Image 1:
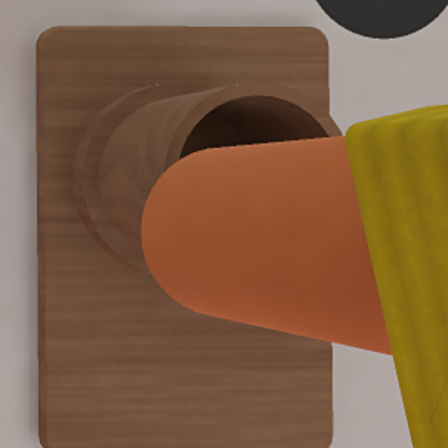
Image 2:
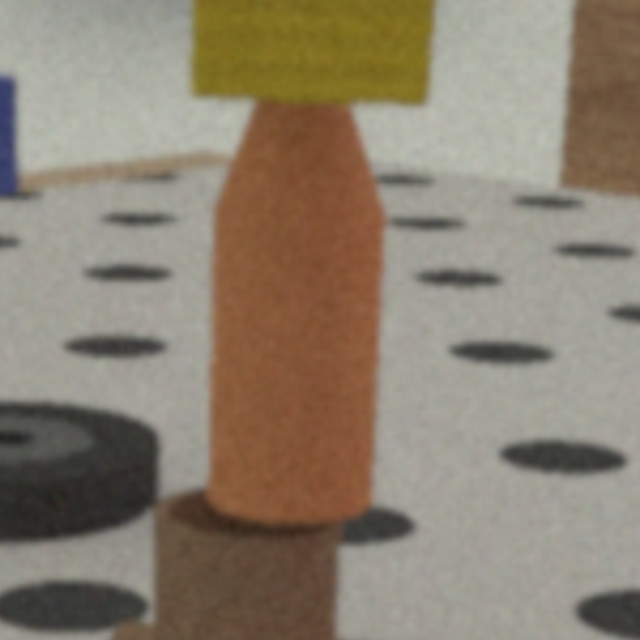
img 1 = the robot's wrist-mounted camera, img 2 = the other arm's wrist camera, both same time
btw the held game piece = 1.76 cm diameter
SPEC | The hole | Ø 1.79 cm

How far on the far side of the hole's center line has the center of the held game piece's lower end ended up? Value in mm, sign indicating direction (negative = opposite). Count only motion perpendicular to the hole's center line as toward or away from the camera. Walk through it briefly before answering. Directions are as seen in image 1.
Image 1: leading end at (220, 231), hole at (258, 177)
Image 2: leading end at (289, 503), hole at (247, 510)
Let g be the gap along the axis, d the offset away from image 1's camera, and s the offset downward in image 1
s ≈ 5.8 mm
In image 1 it looks -3.7 mm out along the axis: 0.48 g + 0.88 d - 0.04 s = -3.7
In image 2 it looks 0.9 mm out along the axis: 0.96 g + 0.29 d - 0.06 s = 0.9
Solving: g = 3.0 mm, d = -5.6 mm
=> -5.6
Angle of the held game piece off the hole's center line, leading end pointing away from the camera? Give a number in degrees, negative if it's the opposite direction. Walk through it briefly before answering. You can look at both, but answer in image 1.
Leading end at (220, 231)
20 mm back along its center line: (346, 239)
If it were straight, that would be at (338, 241)
The difference has a component of 8.2 px farther from the camera
At about 11.62 px/mm, that's 8.2 / 11.62 = 0.7 mm
Its tail end leans asin(0.7 / 20) = 2° that way, so its leading end points closer to the camera
=> -2
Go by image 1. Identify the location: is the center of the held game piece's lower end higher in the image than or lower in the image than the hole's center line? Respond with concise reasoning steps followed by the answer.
Leading end at (220, 231), hole at (258, 177)
Gap along the axis ≈ 3.0 mm
Pushed straight in, it lands at (206, 230)
Its miss has a component of 54.2 px down in the image
Scale that way ≈ 9.29 px/mm
Offset = 54.2 / 9.29 = 5.8 mm
=> Lower
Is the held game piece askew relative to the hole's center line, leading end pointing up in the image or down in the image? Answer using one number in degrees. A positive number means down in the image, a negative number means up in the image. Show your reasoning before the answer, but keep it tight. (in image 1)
Leading end at (220, 231)
20 mm back along its center line: (346, 239)
If it were straight, that would be at (338, 241)
The difference has a component of 2.4 px up in the image
At about 11.8 px/mm, that's 2.4 / 11.8 = 0.2 mm
Its tail end leans asin(0.2 / 20) = 1° that way, so its leading end points down in the image
=> 1
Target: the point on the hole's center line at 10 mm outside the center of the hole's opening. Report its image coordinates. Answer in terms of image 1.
(313, 176)
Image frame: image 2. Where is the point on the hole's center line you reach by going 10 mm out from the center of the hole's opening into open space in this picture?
(250, 422)
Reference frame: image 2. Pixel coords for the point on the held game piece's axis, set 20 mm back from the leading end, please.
(295, 316)
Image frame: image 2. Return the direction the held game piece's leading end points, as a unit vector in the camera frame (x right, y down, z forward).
[-0.01, 0.94, 0.33]
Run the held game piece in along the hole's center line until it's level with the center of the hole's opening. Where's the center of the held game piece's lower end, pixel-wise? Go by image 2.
(288, 530)
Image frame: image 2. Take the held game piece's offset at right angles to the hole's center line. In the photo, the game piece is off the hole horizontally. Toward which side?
The right side
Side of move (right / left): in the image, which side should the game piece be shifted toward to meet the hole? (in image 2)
Left
